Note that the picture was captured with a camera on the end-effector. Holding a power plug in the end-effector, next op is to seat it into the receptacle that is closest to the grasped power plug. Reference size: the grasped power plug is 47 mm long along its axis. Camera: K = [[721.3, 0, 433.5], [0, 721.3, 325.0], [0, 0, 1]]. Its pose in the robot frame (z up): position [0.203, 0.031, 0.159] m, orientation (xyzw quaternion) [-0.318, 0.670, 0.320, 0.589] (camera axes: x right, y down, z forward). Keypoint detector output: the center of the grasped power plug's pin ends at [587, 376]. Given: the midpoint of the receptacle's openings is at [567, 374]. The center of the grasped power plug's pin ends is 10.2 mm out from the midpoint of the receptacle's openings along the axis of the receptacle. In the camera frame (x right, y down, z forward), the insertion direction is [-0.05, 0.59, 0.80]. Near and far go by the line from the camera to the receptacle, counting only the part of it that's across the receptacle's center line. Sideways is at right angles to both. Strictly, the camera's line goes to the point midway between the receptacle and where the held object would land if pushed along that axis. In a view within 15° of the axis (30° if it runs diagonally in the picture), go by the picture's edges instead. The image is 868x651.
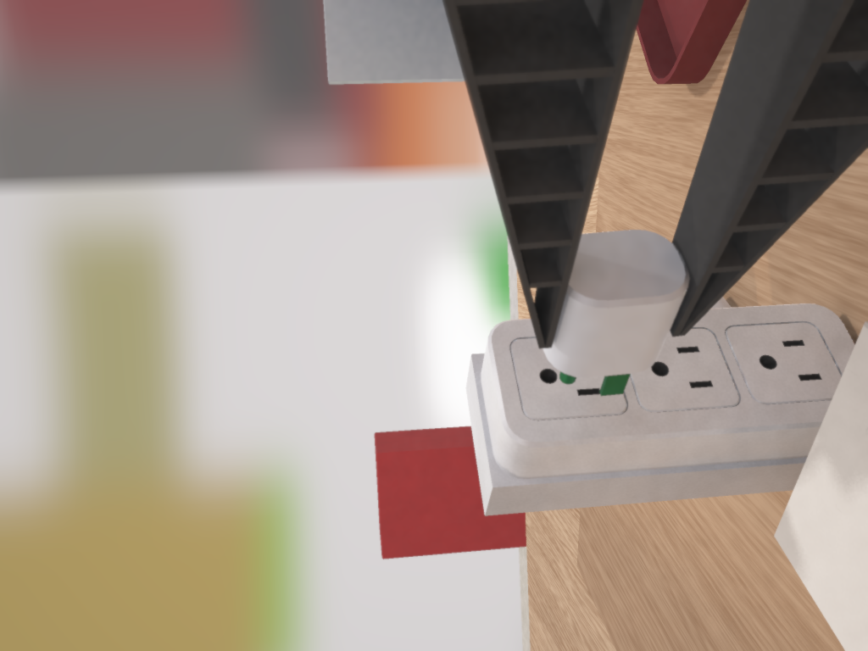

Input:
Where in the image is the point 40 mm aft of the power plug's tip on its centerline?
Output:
[615, 284]
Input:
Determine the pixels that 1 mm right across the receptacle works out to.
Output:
3.4
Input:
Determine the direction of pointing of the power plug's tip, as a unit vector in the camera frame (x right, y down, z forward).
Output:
[0.00, 0.61, 0.79]
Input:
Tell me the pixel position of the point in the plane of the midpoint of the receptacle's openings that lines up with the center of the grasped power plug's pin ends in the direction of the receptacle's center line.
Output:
[580, 394]
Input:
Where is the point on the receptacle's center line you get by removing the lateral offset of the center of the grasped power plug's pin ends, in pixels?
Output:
[574, 356]
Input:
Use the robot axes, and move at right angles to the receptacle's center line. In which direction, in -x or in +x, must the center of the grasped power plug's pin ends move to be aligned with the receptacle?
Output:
+x
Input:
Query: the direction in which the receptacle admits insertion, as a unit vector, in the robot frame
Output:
[0.00, 1.00, 0.00]
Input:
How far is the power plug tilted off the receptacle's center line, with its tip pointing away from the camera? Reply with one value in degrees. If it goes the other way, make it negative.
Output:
0
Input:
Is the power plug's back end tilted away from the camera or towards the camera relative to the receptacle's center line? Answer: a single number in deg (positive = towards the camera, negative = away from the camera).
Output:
0
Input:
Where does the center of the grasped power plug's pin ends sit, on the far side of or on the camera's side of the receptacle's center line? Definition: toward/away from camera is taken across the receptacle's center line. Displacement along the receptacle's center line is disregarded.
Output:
camera's side
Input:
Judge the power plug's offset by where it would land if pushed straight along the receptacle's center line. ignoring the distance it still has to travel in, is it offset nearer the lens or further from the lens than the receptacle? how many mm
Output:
nearer the lens, 5.1 mm
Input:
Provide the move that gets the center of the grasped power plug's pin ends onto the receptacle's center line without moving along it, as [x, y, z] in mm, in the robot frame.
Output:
[7.2, 0.0, 2.2]
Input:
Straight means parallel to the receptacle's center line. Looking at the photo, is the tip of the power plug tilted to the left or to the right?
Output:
To the right.
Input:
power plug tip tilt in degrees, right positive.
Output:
3
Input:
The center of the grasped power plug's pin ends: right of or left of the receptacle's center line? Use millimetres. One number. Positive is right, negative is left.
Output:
5.5
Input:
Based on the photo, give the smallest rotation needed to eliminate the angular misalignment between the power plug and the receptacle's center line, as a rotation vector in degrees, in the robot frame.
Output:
[3, 0, -2]
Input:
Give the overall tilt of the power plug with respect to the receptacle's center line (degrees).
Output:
3 degrees
